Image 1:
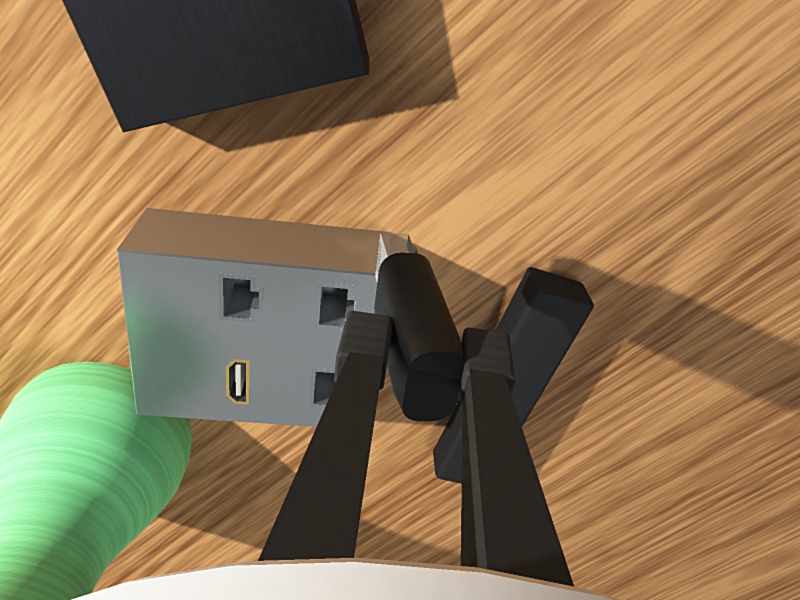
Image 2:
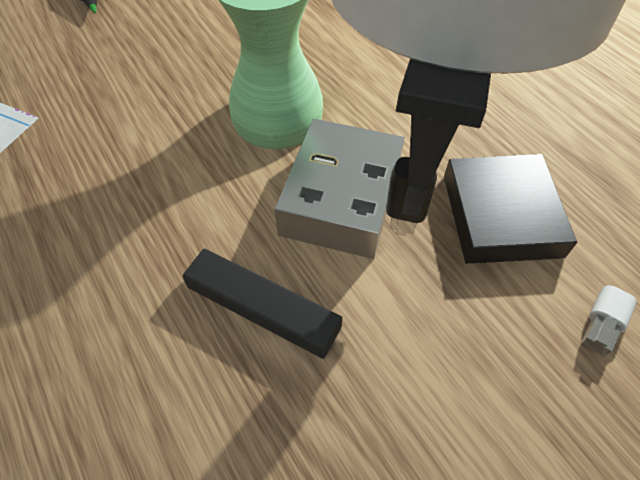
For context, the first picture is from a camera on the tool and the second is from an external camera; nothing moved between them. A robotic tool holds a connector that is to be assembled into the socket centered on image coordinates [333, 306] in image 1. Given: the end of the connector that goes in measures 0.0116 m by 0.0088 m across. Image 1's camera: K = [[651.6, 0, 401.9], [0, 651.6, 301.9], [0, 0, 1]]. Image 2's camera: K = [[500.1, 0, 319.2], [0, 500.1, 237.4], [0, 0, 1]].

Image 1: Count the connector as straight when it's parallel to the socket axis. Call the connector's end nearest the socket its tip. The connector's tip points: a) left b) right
a
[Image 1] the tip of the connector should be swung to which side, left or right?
right
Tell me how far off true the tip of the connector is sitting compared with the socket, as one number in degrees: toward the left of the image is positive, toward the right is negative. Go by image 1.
8°
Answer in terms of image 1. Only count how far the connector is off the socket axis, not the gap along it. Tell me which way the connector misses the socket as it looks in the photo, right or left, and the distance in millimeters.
Right, 13.9 millimeters
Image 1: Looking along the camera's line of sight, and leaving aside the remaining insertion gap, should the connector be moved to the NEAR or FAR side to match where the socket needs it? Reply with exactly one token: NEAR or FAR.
FAR
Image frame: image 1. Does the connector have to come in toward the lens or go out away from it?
out
